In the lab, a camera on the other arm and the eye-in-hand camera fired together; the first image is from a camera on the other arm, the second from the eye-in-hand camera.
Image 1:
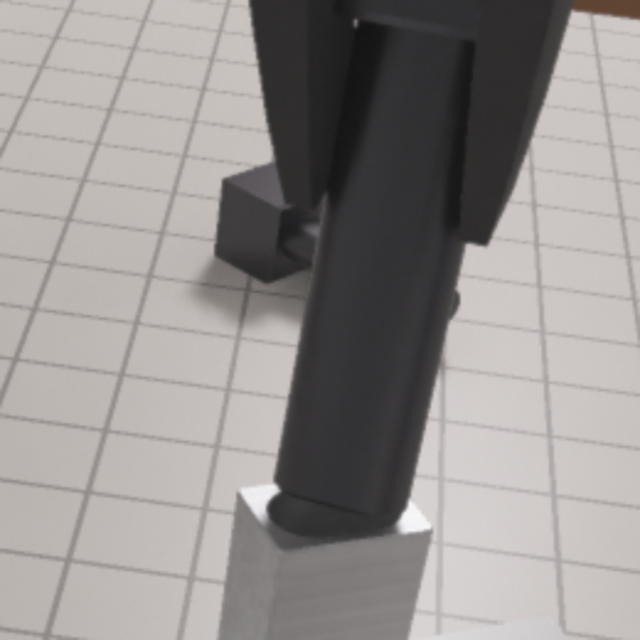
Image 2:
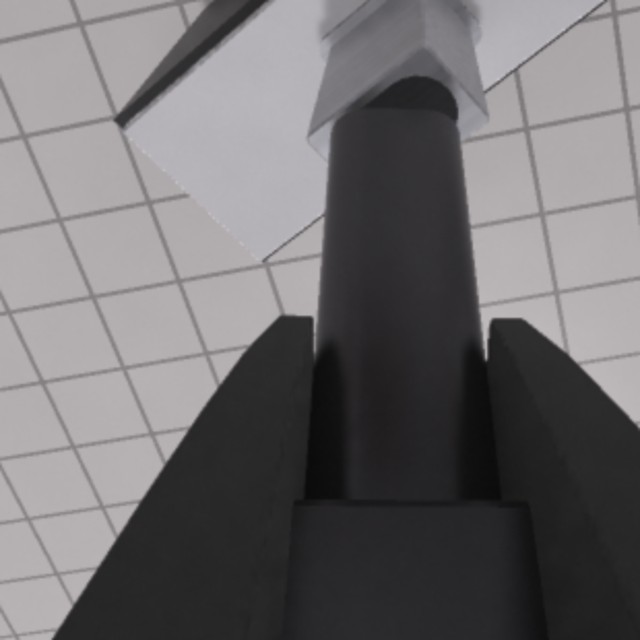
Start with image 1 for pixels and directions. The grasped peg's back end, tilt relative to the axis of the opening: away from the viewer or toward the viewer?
away

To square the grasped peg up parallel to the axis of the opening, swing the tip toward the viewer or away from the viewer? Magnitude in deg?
away, 16.1 degrees

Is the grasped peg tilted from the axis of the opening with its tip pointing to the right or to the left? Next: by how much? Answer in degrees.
left, 1.1 degrees

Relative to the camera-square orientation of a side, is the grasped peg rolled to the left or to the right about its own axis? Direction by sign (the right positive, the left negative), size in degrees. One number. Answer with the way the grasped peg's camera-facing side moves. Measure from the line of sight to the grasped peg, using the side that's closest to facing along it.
-11.7

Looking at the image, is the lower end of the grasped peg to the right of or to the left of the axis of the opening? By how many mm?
right, 0.3 mm

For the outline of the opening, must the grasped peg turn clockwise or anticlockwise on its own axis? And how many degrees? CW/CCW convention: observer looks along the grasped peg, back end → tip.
anticlockwise, 42.7 degrees
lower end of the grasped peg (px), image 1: (339, 497)
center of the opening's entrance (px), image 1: (335, 508)
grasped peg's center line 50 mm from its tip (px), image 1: (420, 96)
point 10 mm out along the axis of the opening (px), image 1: (347, 443)
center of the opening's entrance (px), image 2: (397, 129)
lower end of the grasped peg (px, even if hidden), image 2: (395, 136)
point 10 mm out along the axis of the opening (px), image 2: (396, 160)
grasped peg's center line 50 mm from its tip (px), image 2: (402, 482)
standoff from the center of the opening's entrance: 1.6 mm
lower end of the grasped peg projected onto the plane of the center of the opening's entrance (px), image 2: (395, 131)
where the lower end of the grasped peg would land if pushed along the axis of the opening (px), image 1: (337, 508)
